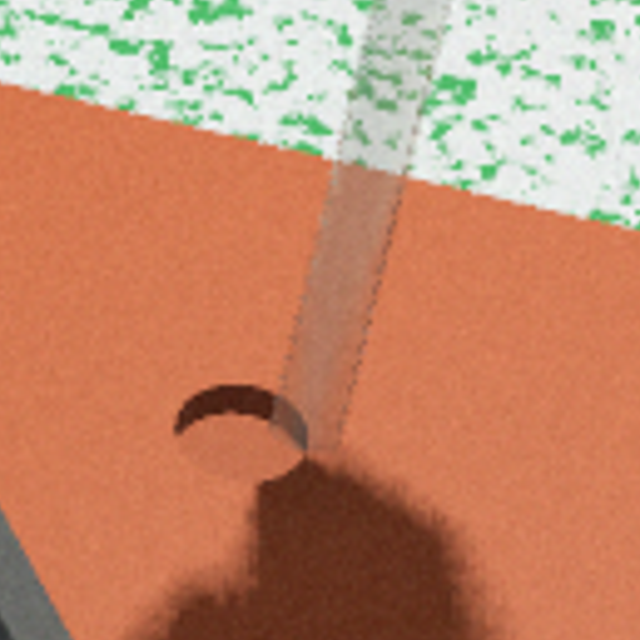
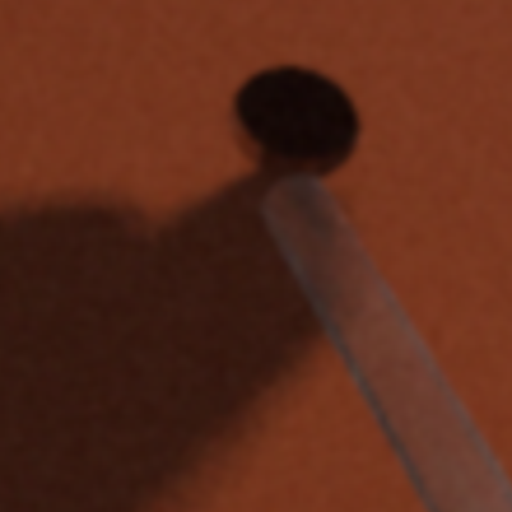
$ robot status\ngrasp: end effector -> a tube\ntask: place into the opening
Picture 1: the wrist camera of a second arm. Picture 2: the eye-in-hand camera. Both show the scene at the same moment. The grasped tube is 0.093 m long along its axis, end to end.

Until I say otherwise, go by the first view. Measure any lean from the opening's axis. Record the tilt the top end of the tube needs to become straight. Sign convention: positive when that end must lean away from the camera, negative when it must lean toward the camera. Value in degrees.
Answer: -21°
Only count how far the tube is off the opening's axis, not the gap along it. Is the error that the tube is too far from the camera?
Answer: No
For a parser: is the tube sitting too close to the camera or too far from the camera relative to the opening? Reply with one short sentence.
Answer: It is too close to the camera.
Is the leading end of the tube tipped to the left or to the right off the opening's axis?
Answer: Left
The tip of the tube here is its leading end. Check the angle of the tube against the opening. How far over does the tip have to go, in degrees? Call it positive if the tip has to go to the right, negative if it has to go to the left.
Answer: +5°
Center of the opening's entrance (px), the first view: (241, 432)
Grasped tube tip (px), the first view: (305, 435)
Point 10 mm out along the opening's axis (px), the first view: (253, 341)
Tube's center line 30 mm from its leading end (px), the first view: (395, 69)
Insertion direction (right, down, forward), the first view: [0.02, 0.73, 0.69]
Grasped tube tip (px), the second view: (298, 208)
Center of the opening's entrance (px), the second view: (294, 124)
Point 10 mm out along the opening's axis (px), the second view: (278, 190)
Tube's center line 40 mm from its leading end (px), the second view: (437, 444)
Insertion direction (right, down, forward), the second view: [0.00, -0.61, 0.79]
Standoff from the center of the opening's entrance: 3.5 mm
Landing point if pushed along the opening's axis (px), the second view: (303, 184)
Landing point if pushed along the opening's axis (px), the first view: (300, 467)
